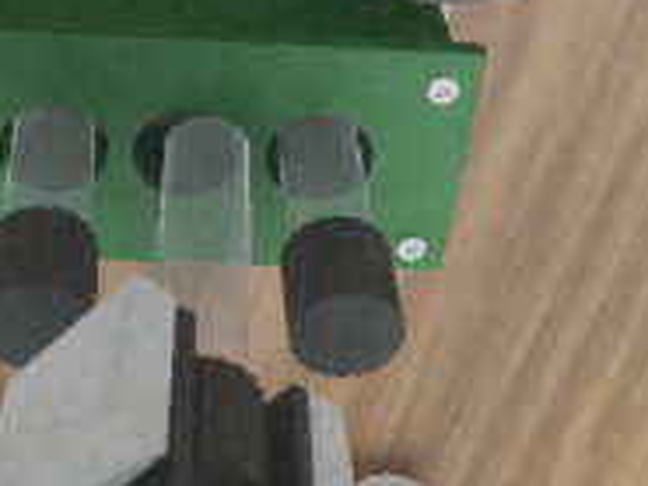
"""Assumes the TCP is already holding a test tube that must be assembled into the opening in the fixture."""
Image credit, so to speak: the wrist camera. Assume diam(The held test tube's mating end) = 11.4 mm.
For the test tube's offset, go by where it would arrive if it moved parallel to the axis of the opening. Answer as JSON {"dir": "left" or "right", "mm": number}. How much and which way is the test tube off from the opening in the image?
{"dir": "right", "mm": 2.8}
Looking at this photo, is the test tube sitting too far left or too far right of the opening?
It's sitting too far right.
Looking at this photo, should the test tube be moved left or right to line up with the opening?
It should be moved left.
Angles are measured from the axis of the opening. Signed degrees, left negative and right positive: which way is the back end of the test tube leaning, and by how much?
-2°
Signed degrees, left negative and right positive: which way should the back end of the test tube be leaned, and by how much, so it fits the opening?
+2°
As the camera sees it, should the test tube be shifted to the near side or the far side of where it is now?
the far side
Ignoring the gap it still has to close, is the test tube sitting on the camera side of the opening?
Yes
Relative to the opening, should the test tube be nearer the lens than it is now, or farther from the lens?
Farther
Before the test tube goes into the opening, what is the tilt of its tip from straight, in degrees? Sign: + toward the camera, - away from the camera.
-2°
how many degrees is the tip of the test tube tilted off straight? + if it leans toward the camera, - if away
-2°
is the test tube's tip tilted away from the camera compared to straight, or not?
yes
